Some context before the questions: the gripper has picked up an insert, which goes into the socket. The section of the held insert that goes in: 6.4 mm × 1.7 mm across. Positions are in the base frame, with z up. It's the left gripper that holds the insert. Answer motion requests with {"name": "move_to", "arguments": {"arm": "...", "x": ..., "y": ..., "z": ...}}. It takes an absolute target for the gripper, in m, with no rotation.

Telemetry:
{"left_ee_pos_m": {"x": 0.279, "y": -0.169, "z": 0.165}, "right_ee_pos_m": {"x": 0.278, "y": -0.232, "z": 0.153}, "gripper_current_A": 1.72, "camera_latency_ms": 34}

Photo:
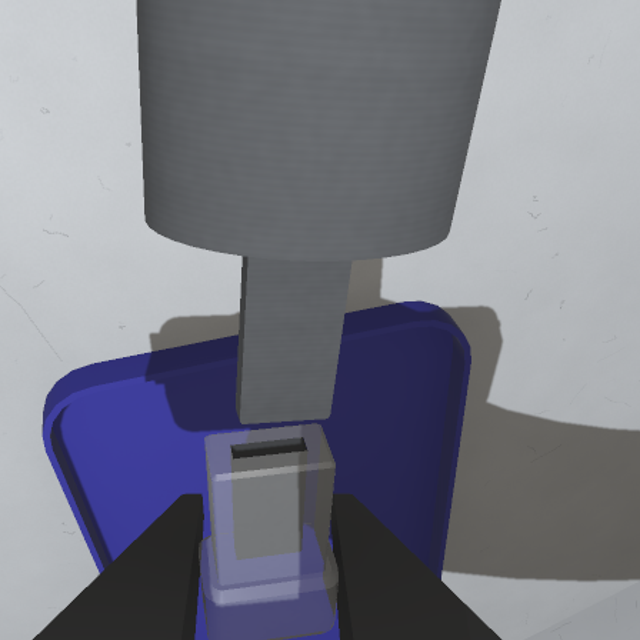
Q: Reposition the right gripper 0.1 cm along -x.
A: {"name": "move_to", "arguments": {"arm": "right", "x": 0.277, "y": -0.232, "z": 0.153}}
